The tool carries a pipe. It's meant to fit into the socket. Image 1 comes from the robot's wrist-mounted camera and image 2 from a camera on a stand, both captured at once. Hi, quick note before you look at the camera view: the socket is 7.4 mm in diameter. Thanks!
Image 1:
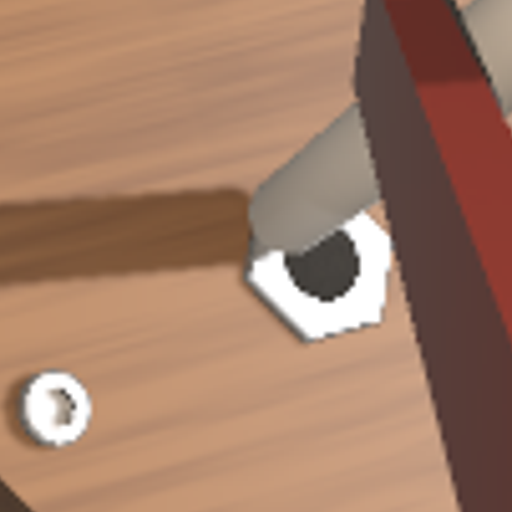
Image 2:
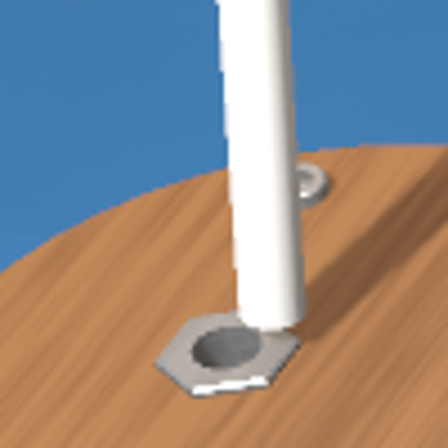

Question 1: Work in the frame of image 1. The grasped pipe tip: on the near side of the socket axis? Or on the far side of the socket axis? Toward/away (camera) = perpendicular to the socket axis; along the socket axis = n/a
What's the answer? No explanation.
near side
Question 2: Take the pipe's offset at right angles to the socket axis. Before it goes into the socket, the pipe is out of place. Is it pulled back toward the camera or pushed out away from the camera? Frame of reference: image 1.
Pulled back
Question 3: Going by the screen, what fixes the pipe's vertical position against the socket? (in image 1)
Bring it lower
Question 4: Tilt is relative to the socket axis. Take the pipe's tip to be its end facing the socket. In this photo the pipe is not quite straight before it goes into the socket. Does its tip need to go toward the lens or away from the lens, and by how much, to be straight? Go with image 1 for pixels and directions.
Toward the lens, 7°
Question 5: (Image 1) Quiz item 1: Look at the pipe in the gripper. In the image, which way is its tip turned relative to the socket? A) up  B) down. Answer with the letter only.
B
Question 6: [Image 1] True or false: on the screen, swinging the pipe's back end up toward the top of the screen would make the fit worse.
True
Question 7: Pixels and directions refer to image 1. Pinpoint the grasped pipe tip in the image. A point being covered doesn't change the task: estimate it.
(286, 215)
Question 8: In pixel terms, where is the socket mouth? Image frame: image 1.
(321, 258)
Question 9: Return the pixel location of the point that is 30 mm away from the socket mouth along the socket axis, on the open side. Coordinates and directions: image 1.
(459, 212)
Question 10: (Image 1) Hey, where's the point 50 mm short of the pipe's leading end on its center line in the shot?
(439, 97)
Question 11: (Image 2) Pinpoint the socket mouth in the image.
(226, 347)
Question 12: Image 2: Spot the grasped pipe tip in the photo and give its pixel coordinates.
(273, 311)
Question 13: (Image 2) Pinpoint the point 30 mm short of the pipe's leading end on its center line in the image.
(256, 50)
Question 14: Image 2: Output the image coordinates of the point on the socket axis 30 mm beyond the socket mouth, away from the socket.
(176, 103)
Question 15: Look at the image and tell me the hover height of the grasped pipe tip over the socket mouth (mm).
3.1 mm
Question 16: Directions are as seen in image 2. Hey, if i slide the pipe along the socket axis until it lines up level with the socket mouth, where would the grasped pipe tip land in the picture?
(277, 336)
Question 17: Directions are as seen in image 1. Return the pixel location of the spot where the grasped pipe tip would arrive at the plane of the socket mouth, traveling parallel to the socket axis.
(274, 219)
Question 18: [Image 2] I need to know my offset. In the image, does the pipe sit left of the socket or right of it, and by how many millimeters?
Right of it, 5.3 mm
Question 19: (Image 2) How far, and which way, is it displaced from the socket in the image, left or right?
5.3 mm right
